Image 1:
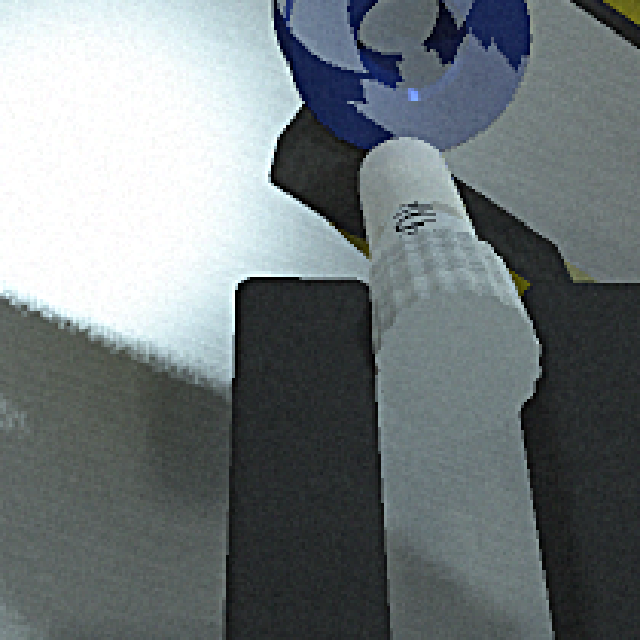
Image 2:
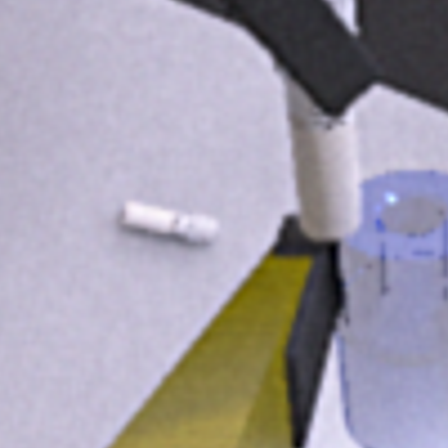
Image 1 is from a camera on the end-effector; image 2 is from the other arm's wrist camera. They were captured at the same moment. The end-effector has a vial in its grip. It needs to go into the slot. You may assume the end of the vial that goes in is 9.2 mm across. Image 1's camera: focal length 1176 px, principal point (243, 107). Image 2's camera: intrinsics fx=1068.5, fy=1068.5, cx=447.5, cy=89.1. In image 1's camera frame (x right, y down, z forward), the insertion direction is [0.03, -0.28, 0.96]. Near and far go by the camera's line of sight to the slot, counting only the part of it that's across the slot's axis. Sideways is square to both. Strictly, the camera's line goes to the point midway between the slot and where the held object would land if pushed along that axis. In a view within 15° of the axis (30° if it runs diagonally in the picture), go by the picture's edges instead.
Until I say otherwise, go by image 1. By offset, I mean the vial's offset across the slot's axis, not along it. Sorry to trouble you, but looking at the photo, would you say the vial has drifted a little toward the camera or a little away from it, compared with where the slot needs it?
away

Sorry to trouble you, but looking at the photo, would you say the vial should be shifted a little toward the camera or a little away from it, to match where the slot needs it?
toward
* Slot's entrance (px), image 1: (408, 43)
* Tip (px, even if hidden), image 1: (402, 178)
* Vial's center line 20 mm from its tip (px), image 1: (426, 258)
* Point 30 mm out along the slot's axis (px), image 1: (451, 134)
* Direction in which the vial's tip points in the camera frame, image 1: [0.03, -0.28, 0.96]
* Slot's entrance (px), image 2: (411, 212)
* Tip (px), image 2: (331, 223)
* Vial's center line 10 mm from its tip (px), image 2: (325, 167)
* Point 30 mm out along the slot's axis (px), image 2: (402, 38)
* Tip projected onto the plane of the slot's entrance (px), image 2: (332, 238)
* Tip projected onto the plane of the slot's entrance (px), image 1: (399, 169)
